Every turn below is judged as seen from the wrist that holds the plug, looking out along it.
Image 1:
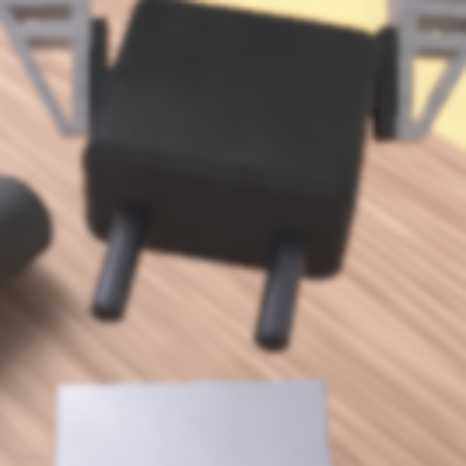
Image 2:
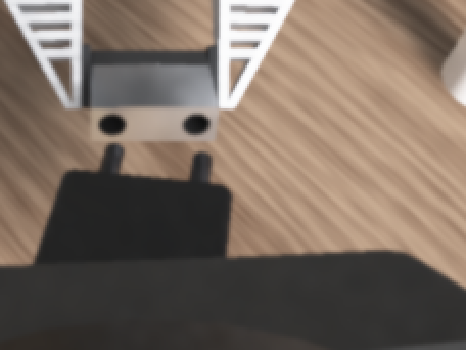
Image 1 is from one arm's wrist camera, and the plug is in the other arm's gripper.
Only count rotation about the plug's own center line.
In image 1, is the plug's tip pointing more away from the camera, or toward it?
Toward
